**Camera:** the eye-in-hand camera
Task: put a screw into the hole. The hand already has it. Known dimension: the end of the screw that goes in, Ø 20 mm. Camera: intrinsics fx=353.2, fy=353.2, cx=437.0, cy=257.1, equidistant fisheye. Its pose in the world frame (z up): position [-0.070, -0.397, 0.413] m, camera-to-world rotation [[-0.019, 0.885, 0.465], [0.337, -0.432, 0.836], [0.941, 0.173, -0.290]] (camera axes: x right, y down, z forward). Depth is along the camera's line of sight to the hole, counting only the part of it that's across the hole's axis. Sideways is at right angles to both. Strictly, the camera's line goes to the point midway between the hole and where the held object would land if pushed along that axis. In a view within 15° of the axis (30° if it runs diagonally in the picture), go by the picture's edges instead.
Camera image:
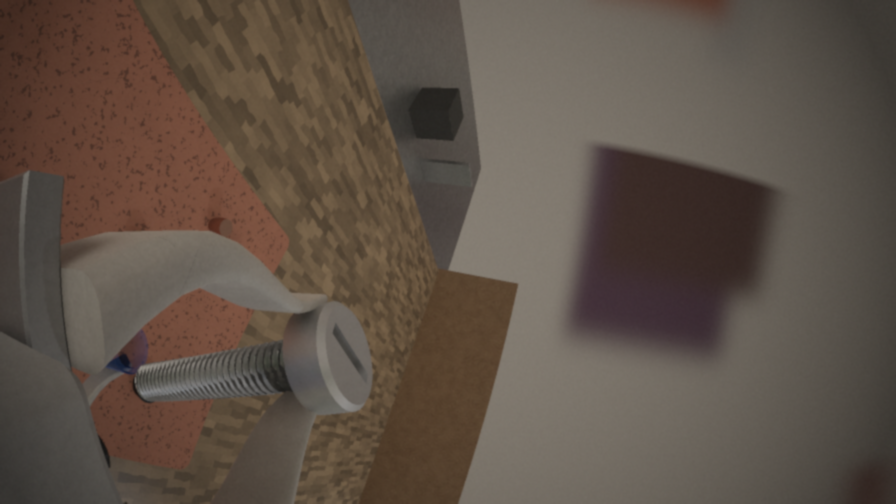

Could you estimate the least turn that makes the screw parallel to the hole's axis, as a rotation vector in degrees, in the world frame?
[1, 15, -5]
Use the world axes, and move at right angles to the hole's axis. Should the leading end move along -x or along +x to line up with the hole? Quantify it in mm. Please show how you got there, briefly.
Move toward the bottom of the picture ≈ -15.1 mm, along [0.63, -0.73, 0.27]
Move to the far side ≈ -2.2 mm, along [0.78, 0.60, -0.18]
x: -15.1 × 0.63 + -2.2 × 0.78 = -11.2 mm
Final answer: -x, 11.2 mm
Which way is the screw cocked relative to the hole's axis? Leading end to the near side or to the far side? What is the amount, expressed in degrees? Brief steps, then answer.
If it were straight, the screw would be seen about 43° from end-on
It's seen about 32° from end-on
Its rear end leans 43 - 32 = 11° to the near side, so its leading end points to the far side
Final answer: far side, 11°
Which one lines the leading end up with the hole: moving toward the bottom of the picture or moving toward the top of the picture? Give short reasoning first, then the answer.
Leading end at (149, 382), hole at (131, 349)
Gap along the axis ≈ 16.3 mm
Pushed straight in, it lands at (130, 377)
Its miss has a component of 27.7 px toward the bottom of the picture
Scale that way ≈ 1.83 px/mm
Offset = 27.7 / 1.83 = 15.1 mm
Final answer: up
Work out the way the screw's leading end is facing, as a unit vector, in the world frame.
[0.30, -0.32, -0.90]
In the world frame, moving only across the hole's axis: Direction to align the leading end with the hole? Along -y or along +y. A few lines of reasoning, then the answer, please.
Move toward the bottom of the picture ≈ -15.1 mm, along [0.63, -0.73, 0.27]
Move to the far side ≈ -2.2 mm, along [0.78, 0.60, -0.18]
y: -15.1 × -0.73 + -2.2 × 0.6 = 9.7 mm
Final answer: +y
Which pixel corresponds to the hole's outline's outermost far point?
(144, 353)
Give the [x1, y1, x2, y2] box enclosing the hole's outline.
[117, 329, 144, 368]
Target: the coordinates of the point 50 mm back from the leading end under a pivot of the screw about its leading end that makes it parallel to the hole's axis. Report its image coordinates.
(221, 399)
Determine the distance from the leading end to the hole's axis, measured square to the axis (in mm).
15.3 mm
